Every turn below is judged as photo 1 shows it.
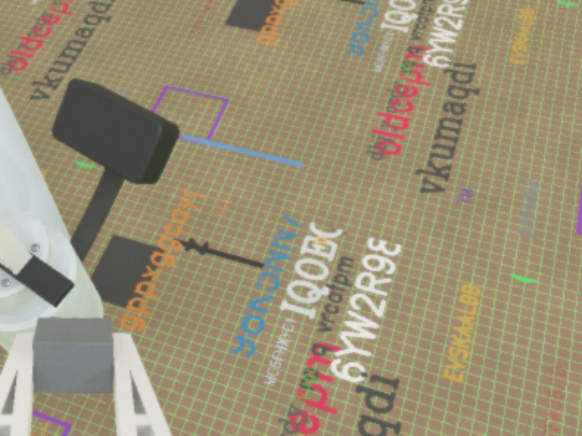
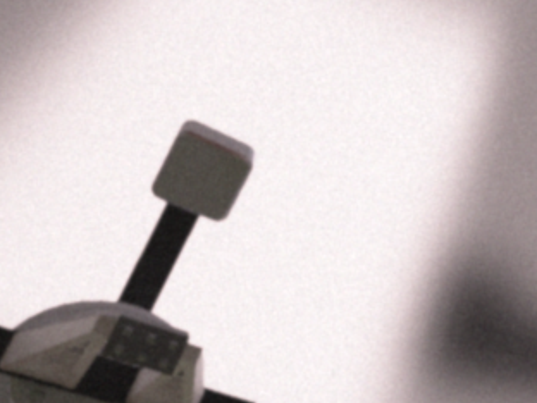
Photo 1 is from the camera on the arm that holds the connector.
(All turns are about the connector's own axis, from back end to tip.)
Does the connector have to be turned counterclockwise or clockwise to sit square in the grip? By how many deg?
0.0 degrees
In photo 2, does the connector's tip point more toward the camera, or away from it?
Toward
